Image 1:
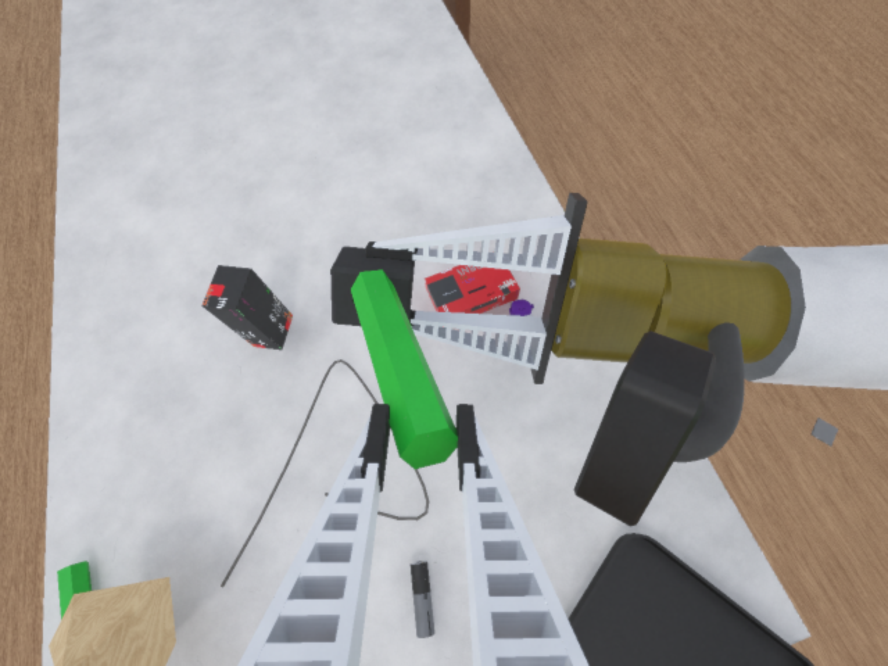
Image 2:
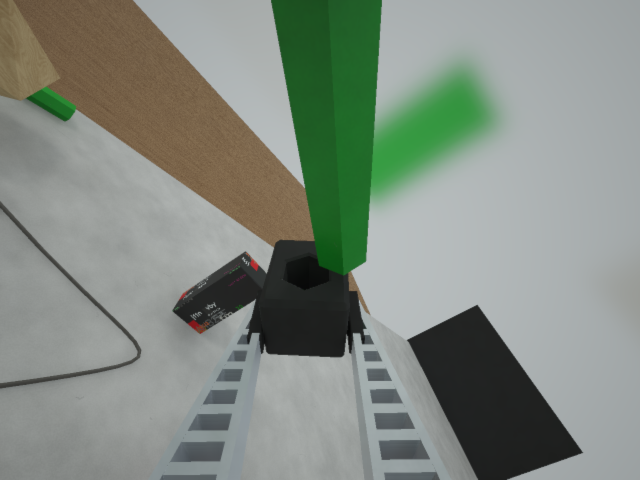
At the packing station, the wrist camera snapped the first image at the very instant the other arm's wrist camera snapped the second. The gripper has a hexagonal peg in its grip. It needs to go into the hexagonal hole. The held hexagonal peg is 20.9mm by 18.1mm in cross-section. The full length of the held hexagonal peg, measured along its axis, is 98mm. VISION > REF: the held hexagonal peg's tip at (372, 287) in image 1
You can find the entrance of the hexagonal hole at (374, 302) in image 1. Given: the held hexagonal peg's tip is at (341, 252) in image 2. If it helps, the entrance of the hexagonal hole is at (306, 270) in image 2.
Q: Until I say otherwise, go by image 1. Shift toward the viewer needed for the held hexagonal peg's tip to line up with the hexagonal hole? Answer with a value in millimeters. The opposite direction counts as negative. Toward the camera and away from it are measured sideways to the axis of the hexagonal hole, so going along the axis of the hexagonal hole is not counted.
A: -13.3
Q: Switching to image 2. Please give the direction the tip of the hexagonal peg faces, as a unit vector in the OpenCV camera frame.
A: [0.09, 0.58, 0.81]
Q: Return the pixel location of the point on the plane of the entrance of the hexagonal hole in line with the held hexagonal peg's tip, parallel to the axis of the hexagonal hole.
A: (340, 270)
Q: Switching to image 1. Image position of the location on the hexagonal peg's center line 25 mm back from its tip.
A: (383, 316)
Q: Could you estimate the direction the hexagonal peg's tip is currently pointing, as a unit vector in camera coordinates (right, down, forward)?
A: [-0.32, -0.62, 0.72]
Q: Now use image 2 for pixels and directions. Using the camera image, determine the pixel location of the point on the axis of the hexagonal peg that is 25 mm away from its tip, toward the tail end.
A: (338, 209)
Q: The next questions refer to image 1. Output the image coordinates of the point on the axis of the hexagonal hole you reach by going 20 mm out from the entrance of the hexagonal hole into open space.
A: (369, 321)
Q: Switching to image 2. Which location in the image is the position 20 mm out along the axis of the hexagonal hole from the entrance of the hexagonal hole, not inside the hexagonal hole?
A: (306, 229)
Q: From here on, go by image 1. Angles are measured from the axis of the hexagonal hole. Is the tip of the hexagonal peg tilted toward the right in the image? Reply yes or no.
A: no
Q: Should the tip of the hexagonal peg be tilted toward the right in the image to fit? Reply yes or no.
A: yes
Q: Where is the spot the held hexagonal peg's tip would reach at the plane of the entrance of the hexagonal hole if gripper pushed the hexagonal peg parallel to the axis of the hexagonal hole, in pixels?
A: (374, 278)
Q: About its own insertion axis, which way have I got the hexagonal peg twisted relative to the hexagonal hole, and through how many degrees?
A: Counterclockwise, through 4 degrees.
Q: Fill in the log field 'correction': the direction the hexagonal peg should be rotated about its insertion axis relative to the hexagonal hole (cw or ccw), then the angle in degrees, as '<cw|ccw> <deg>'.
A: cw 4
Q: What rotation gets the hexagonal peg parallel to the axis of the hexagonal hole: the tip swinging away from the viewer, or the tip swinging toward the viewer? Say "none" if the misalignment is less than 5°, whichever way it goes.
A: none
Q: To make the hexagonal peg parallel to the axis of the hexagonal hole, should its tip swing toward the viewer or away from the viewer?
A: Away
